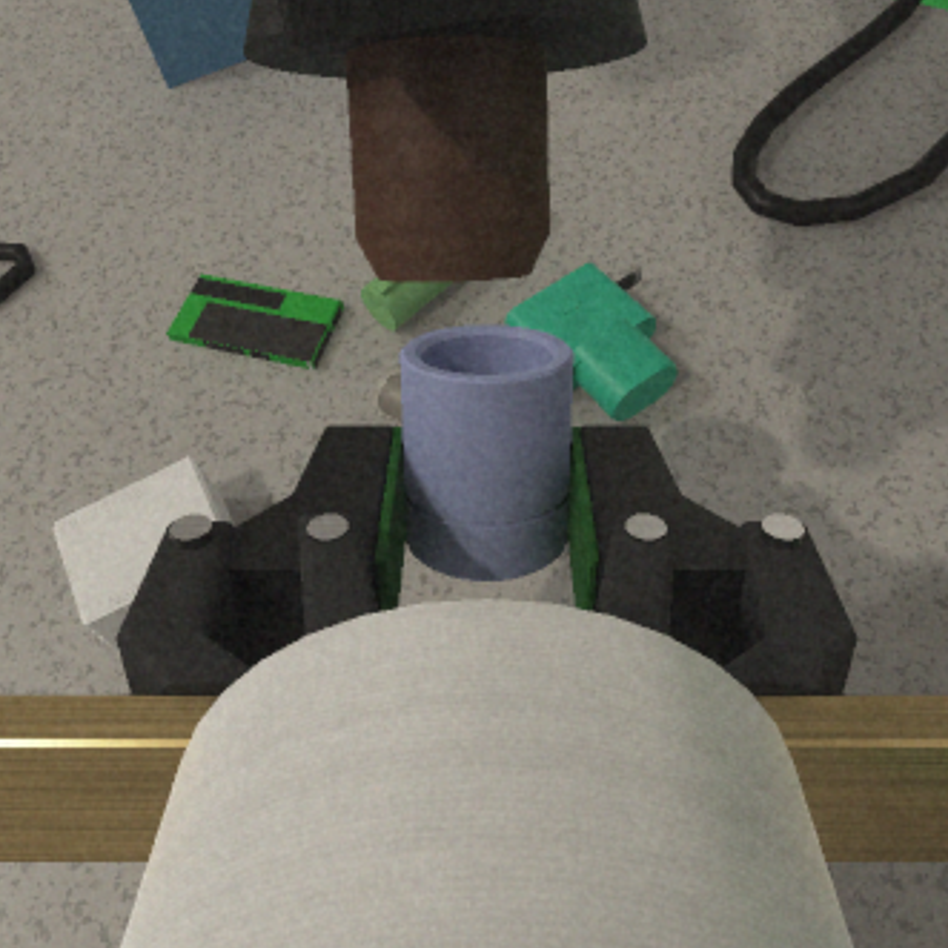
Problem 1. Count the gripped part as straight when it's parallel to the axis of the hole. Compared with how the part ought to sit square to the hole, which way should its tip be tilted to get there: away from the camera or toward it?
Away from the camera
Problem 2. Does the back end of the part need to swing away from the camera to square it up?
No
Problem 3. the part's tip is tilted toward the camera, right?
yes
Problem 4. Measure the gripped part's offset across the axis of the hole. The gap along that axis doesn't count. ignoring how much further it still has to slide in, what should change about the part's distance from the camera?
make it farther
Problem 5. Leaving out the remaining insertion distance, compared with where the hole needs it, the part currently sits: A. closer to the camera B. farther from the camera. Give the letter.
A
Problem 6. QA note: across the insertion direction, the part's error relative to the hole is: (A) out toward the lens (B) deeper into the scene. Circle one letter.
A
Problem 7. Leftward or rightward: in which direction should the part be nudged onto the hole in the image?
Rightward
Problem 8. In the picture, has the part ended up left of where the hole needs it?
Yes
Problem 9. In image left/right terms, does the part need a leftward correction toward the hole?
No
